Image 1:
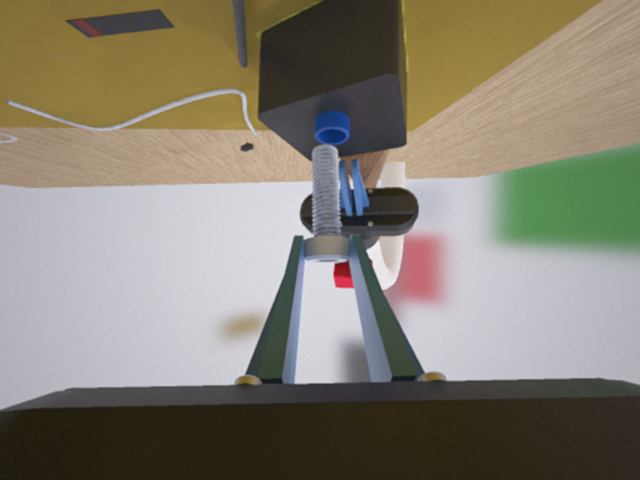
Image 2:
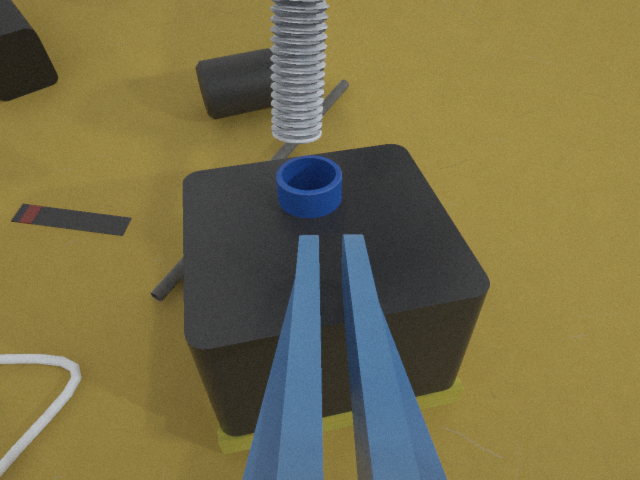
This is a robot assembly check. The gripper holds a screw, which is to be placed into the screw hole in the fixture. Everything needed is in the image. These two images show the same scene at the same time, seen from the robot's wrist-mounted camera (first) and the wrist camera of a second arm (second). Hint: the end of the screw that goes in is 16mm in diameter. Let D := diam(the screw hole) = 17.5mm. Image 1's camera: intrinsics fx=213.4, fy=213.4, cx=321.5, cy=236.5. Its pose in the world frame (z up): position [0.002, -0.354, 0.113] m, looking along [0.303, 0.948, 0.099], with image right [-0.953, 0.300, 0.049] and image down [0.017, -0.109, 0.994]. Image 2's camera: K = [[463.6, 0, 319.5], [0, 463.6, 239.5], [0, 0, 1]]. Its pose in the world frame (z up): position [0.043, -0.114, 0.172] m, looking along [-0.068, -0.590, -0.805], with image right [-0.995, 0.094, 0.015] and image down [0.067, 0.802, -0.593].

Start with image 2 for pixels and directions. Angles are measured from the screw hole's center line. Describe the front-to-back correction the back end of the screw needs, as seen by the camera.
Leaning toward the camera
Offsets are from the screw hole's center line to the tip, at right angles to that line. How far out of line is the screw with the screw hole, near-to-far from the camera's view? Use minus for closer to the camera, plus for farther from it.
+4.8 mm
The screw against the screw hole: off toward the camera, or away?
away
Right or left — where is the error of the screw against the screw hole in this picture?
Left
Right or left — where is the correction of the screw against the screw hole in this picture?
Right
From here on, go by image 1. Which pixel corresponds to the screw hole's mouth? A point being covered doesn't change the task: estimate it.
(332, 136)
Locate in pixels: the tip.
(324, 152)
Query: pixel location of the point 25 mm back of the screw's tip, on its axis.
(325, 190)
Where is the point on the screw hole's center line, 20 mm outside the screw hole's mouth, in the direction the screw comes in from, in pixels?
(331, 168)
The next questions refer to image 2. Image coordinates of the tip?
(296, 134)
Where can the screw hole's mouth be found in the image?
(308, 173)
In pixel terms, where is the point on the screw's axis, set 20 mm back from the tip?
(298, 68)
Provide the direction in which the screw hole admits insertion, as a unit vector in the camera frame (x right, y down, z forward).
[0.02, 0.71, 0.70]
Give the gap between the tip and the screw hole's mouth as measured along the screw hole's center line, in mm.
11.6
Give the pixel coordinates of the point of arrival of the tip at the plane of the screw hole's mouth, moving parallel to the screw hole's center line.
(298, 165)
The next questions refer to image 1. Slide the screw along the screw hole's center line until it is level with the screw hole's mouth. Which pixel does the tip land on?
(325, 133)
